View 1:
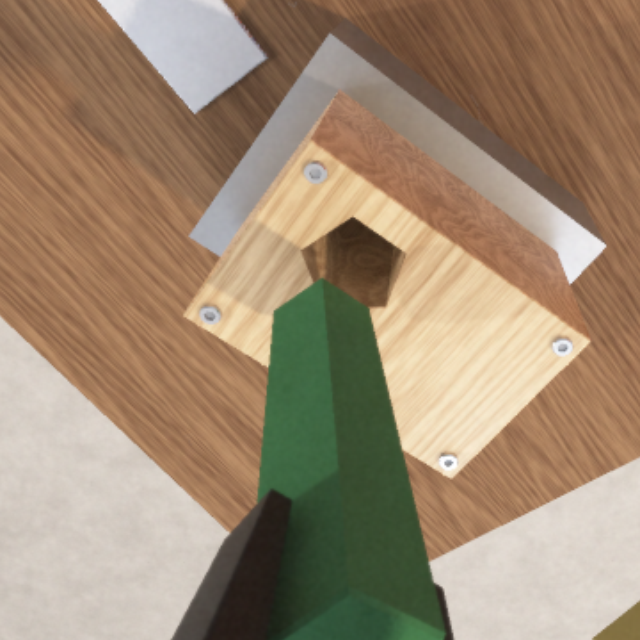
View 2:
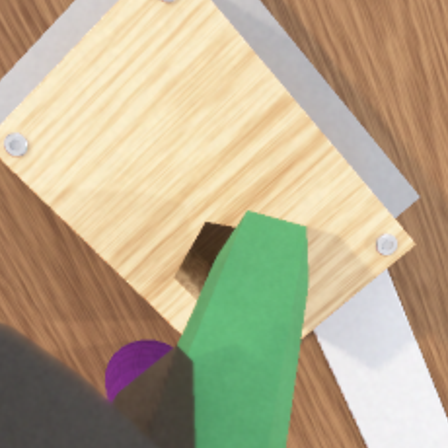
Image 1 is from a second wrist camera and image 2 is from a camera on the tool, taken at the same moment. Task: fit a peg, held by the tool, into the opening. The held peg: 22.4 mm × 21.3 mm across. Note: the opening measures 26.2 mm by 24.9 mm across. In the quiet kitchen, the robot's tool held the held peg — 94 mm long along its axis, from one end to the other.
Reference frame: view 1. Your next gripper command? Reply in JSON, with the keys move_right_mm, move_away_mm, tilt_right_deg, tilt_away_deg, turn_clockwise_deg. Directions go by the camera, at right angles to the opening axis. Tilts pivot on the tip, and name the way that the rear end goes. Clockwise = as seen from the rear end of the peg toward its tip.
{"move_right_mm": 4.1, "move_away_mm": -10.3, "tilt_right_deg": -8, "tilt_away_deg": 9, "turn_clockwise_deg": -2}
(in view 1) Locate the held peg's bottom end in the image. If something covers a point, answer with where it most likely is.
(321, 322)
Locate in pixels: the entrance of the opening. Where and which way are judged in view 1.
(353, 267)
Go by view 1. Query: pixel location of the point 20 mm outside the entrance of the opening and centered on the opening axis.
(344, 307)
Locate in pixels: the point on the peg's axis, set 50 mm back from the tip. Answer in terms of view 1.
(330, 444)
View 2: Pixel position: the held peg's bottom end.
(266, 255)
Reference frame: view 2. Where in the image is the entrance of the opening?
(228, 270)
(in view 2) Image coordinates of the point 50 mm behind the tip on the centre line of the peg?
(237, 357)
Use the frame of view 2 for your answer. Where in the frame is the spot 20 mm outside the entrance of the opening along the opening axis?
(233, 298)
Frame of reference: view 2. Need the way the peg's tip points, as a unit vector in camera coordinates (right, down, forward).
[0.16, -0.45, 0.88]
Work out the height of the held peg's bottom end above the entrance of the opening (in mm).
12.0 mm
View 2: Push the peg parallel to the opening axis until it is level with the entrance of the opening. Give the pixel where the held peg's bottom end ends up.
(262, 241)
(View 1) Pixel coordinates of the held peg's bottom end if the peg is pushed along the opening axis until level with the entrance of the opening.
(328, 298)
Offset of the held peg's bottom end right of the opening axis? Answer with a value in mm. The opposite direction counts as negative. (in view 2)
9.7
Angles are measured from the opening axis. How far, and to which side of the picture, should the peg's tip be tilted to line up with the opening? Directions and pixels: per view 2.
12° to the left
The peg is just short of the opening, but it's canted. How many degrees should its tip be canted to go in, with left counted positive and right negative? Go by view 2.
+12°
